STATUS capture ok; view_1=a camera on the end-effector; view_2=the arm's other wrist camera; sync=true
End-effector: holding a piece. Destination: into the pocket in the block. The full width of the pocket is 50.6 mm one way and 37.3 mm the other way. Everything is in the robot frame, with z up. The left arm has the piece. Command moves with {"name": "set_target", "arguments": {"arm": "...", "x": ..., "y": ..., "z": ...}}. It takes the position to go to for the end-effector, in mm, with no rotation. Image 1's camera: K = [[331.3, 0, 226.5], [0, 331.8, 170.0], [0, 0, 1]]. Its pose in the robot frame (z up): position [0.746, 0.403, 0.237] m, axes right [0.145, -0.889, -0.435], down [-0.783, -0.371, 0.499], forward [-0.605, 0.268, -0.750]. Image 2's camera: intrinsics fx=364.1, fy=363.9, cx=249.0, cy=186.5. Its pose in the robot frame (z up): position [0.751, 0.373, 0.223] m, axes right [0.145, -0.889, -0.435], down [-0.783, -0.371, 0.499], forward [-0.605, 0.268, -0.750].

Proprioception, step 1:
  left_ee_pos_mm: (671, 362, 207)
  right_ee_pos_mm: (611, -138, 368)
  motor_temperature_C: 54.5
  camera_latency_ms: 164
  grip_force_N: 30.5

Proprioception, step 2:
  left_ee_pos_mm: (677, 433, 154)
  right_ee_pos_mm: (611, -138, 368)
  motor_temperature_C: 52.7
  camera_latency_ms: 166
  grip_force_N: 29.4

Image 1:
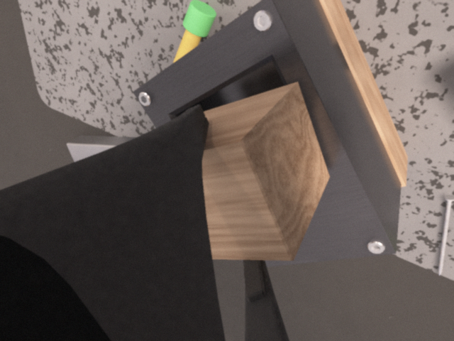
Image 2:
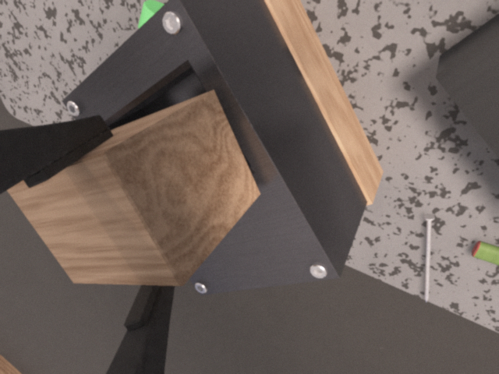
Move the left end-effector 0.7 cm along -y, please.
{"name": "set_target", "arguments": {"arm": "left", "x": 677, "y": 426, "z": 154}}
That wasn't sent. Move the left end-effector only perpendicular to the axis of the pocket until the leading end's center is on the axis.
{"name": "set_target", "arguments": {"arm": "left", "x": 678, "y": 440, "z": 154}}
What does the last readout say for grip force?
29.4 N
